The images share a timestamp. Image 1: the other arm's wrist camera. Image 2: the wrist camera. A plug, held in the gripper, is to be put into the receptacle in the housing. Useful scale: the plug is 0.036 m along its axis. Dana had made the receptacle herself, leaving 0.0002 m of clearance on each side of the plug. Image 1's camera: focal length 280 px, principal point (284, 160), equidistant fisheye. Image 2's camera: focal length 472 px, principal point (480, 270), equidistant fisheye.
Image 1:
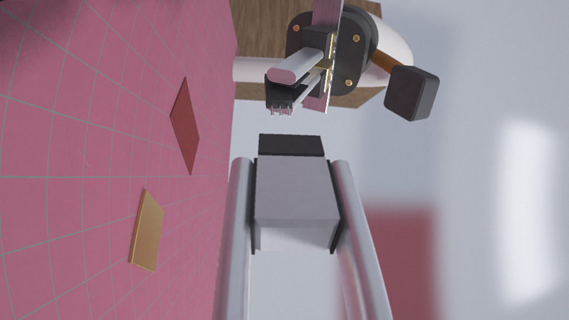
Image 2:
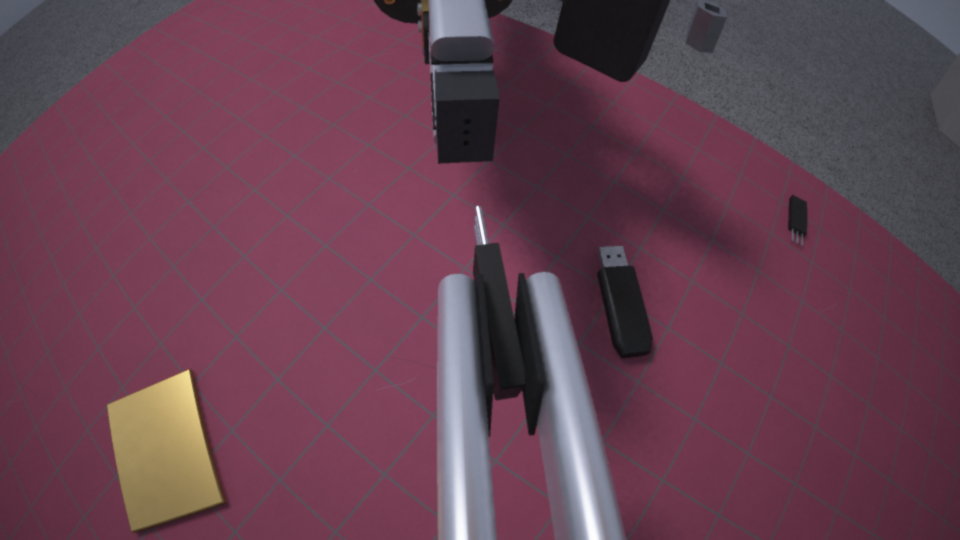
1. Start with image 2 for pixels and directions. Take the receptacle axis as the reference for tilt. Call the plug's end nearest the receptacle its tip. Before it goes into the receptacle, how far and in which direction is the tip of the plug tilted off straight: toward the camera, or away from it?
4° toward the camera
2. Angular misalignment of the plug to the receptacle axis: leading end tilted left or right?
left
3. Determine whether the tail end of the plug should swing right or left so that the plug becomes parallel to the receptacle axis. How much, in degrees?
left, 3 degrees
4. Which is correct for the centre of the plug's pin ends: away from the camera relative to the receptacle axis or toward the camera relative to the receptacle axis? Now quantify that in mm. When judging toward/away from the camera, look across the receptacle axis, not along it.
away, 1.8 mm
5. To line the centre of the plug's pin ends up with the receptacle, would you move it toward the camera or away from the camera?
toward
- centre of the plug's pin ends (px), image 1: (281, 116)
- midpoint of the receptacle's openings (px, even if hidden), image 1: (288, 150)
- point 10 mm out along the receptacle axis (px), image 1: (287, 134)
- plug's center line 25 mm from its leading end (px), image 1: (277, 87)
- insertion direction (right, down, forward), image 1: [0.04, 0.63, -0.77]
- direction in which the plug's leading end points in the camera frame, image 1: [0.09, 0.68, -0.72]
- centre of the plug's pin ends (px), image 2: (477, 217)
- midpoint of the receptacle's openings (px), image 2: (466, 133)
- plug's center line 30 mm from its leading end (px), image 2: (504, 360)
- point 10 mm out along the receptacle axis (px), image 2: (470, 165)
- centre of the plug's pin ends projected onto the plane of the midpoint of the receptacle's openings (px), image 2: (468, 138)
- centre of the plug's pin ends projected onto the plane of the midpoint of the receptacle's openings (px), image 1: (283, 149)
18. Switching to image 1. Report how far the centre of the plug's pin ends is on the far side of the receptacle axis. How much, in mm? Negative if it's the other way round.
-0.6
